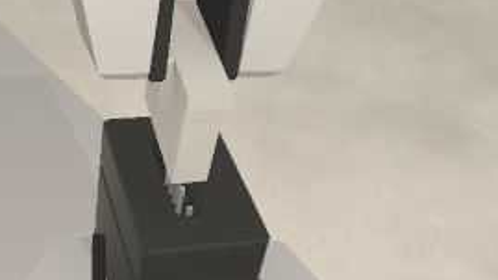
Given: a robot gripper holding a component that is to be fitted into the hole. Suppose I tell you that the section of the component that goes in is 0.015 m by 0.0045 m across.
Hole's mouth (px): [181, 174]
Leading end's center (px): [174, 137]
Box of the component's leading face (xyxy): [143, 94, 207, 185]
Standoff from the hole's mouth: 0.008 m
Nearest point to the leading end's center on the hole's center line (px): [189, 123]
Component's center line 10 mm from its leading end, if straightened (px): [184, 69]
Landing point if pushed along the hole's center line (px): [166, 188]
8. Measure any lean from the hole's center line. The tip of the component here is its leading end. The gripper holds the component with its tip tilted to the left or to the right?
The tip is tilted to the left.
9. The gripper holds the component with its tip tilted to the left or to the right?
The tip is tilted to the left.
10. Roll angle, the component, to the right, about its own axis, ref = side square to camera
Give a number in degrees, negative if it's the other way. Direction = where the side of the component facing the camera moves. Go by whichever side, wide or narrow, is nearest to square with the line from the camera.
21
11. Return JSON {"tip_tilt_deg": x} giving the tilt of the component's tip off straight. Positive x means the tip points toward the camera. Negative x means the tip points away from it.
{"tip_tilt_deg": -9}
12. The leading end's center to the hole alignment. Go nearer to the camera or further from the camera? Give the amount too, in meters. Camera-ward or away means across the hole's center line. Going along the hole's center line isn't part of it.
0.003 m further
